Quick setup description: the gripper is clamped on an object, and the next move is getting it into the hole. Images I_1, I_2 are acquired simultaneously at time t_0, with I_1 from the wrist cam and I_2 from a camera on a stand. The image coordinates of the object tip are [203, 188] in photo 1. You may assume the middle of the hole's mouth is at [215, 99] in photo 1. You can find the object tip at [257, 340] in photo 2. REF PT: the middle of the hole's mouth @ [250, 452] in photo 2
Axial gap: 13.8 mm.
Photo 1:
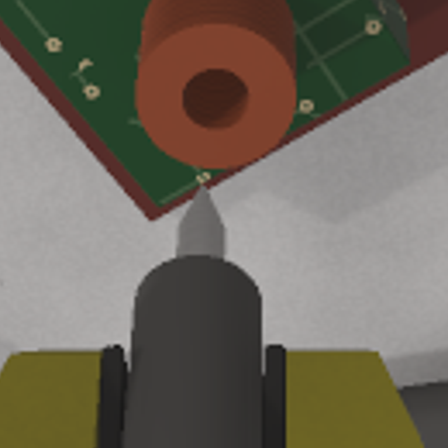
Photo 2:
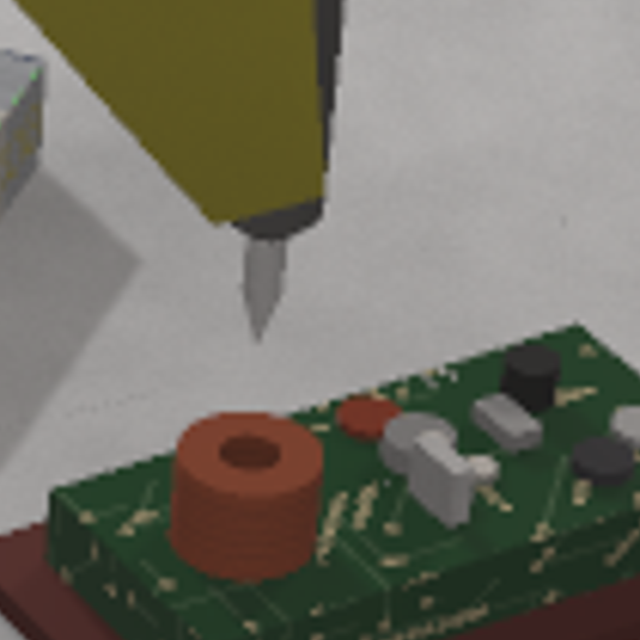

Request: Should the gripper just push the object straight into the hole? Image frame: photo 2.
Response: Yes. It's lined up and straight, so guide it straight in.
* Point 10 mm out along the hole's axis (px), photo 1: [213, 160]
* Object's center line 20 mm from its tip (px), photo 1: [197, 335]
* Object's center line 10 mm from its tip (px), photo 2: [265, 259]
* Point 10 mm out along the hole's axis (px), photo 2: [257, 374]
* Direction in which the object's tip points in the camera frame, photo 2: [0.06, 0.79, 0.61]
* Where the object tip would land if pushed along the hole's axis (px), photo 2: [246, 448]
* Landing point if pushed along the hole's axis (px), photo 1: [207, 102]
